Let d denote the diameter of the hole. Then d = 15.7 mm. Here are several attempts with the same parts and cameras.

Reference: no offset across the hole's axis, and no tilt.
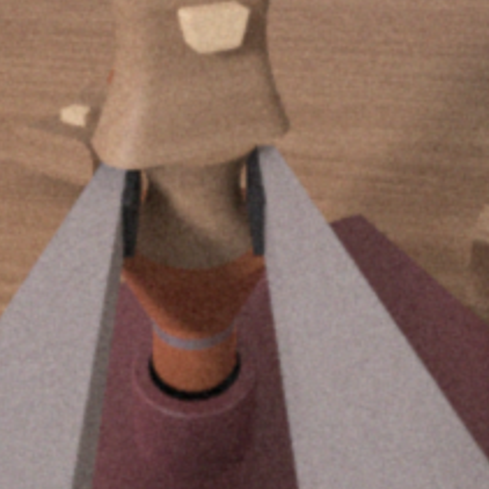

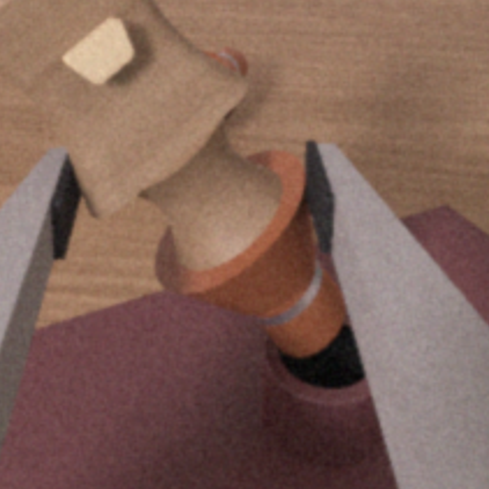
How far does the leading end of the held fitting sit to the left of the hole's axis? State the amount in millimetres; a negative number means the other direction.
2.5
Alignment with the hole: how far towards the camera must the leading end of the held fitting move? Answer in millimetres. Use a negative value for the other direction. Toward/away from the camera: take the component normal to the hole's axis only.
2.3

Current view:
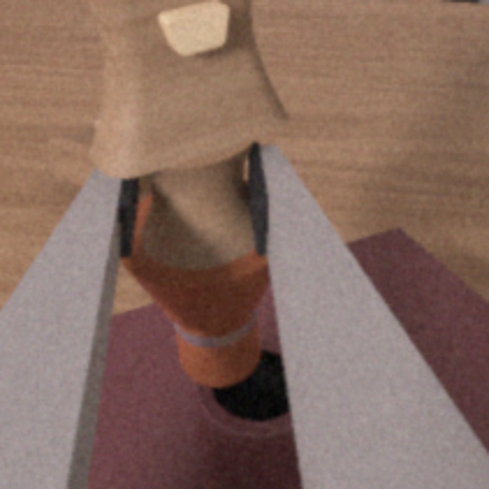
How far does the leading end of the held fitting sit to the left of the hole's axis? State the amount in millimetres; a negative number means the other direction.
6.1
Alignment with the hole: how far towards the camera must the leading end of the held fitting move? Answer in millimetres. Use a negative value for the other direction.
-0.5

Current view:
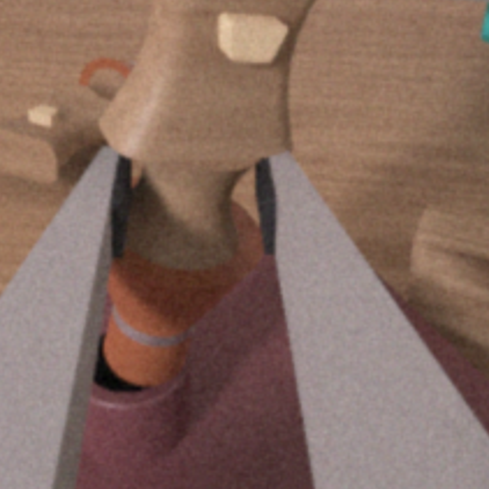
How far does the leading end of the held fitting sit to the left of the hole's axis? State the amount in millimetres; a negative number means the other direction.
-2.3
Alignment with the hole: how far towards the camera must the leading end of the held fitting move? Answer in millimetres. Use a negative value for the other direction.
-3.9

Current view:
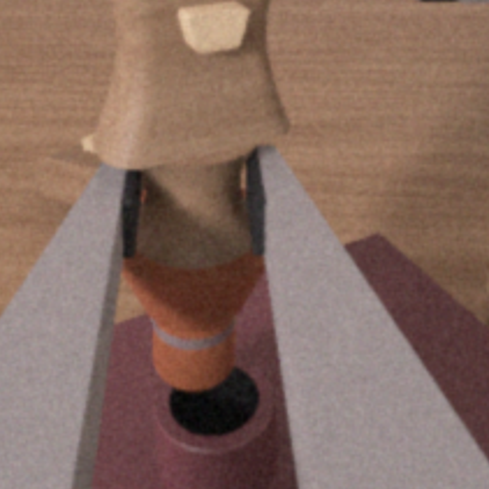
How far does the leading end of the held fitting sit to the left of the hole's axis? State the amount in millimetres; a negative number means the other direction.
2.8
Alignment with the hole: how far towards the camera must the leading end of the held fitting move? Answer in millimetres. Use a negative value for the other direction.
-0.6
